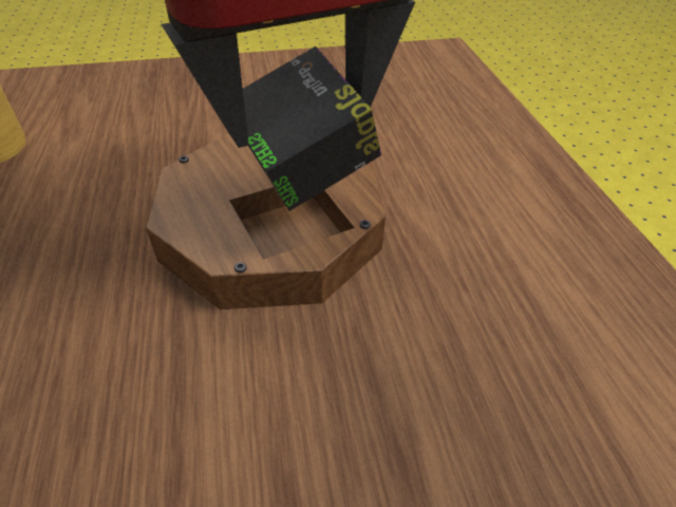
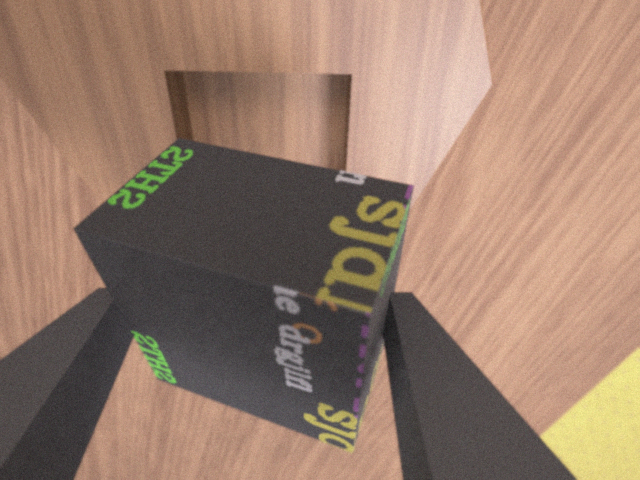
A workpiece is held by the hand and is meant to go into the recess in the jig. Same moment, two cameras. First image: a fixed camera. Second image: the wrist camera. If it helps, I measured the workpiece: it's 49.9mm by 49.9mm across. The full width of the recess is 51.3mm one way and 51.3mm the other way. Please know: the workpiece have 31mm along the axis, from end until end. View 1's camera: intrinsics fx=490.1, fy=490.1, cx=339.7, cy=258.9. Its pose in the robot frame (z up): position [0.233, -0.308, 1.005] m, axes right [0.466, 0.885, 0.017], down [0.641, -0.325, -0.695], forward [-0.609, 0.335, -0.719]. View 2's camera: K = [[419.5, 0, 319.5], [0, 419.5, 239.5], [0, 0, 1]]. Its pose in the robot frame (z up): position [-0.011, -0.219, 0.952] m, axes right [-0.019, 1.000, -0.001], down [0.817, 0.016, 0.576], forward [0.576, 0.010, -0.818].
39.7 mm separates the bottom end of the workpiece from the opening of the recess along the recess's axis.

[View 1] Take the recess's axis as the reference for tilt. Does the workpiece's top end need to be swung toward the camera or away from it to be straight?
The top end needs to be swung away from the camera.
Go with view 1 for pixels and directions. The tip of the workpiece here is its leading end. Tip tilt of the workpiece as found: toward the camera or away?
As found, the tip is tilted 16° away from the camera.
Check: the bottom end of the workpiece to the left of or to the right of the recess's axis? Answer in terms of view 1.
Right
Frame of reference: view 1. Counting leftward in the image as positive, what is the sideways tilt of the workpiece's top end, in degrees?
15°
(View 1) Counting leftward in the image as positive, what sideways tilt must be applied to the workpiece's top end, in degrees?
-15°
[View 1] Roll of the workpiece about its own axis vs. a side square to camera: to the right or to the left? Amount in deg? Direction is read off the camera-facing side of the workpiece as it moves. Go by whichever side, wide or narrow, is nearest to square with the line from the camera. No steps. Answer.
10° right
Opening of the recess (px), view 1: (290, 213)
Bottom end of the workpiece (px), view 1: (311, 149)
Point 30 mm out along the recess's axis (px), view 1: (286, 167)
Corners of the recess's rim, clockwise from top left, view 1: (228, 200), (312, 175), (355, 227), (263, 259)
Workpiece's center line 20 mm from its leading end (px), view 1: (299, 121)
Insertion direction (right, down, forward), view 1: [-0.02, 0.70, 0.72]
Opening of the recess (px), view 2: (263, 159)
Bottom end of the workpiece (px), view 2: (294, 248)
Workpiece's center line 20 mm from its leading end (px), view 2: (256, 313)
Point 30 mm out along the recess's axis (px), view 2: (250, 209)
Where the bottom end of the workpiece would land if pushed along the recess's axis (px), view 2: (300, 174)
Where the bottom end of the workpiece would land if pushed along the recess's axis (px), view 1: (313, 212)
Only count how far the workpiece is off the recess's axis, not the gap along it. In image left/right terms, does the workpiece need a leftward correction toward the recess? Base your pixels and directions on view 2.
Yes
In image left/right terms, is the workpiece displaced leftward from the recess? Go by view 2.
No
